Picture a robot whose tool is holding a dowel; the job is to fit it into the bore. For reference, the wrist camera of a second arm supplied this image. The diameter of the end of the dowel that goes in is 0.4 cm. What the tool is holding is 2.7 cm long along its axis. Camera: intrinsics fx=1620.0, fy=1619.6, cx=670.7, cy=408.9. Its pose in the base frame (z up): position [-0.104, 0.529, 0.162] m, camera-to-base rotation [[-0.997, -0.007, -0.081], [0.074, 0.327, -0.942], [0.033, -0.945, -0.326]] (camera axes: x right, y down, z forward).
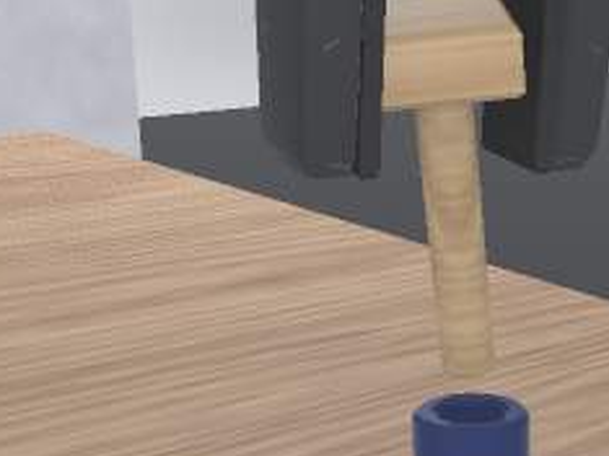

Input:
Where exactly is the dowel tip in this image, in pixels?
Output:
(468, 369)
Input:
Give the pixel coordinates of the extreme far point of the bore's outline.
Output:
(471, 398)
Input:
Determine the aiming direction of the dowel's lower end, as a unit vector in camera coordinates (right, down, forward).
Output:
[0.02, 0.87, 0.49]
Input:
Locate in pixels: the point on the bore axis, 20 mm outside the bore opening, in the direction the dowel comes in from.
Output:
(469, 127)
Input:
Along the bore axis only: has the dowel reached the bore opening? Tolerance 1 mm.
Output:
yes
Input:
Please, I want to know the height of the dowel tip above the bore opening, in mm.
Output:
0.5
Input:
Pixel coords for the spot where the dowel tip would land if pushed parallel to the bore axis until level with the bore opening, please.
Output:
(468, 374)
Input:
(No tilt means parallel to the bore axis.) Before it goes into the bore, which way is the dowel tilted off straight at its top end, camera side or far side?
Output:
Camera side
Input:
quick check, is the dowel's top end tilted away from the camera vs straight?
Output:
no
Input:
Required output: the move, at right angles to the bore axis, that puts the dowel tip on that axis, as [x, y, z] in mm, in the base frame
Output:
[-0.5, 8.1, 0.0]
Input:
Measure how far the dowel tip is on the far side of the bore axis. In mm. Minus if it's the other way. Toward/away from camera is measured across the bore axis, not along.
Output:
8.1
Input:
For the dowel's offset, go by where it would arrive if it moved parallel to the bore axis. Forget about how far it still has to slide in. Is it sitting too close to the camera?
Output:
No
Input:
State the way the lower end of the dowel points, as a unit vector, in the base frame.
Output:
[-0.07, -0.18, -0.98]
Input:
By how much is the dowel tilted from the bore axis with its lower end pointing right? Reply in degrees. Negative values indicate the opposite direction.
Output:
4
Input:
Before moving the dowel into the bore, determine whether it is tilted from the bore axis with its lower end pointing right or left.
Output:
right
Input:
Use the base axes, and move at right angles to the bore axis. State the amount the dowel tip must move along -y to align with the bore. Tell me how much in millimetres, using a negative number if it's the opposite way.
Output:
-8.1
